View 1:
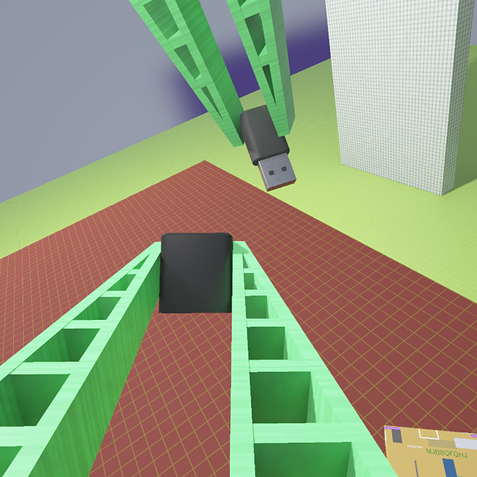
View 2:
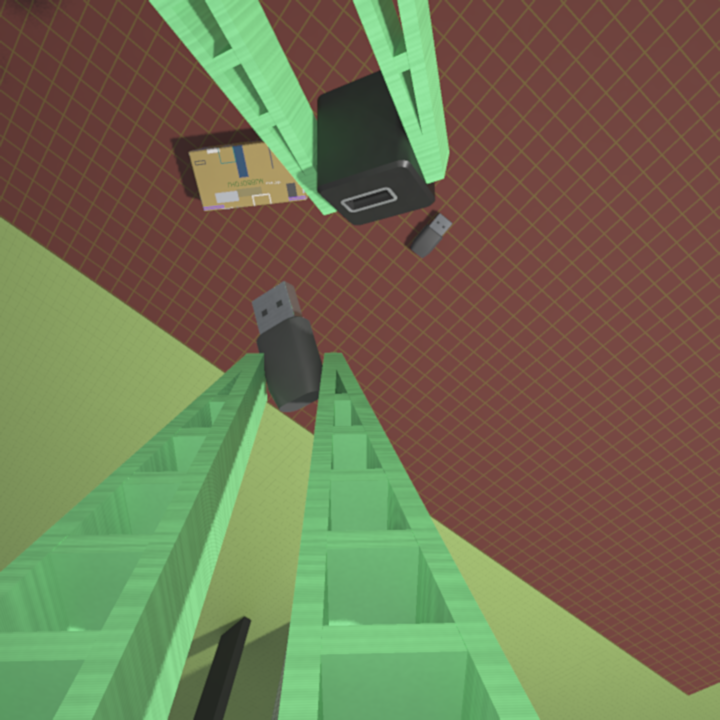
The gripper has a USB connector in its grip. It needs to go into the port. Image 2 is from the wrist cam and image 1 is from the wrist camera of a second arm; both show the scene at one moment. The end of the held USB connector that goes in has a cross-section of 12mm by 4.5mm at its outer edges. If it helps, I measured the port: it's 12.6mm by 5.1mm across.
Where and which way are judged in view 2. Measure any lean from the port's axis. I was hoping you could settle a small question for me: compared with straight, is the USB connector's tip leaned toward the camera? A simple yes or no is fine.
No

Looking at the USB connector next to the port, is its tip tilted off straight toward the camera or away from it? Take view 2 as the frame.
Its tip is tilted off away from the camera.

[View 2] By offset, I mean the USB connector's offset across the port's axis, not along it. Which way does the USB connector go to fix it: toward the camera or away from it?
Toward the camera, 15.6 mm.

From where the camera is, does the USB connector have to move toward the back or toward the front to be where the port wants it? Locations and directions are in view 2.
front

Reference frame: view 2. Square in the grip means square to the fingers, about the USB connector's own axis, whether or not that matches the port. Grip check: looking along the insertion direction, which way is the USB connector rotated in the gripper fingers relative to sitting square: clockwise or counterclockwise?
Counterclockwise

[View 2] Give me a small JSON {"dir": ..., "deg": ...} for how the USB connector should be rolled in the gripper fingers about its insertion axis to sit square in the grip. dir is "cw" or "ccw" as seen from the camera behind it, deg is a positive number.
{"dir": "cw", "deg": 32}

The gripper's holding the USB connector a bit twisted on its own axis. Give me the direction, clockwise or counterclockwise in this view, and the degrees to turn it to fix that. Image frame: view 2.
Clockwise, 32°

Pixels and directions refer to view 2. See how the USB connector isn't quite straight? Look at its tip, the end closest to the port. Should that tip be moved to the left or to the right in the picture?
Right

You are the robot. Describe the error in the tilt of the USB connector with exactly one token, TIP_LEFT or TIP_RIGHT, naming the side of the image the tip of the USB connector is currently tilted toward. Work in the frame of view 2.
TIP_LEFT

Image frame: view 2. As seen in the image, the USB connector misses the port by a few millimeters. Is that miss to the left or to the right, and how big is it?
To the left, 25.9 mm

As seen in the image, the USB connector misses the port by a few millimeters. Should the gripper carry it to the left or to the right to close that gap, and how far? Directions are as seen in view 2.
To the right, 25.9 mm

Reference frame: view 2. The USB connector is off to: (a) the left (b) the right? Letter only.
a
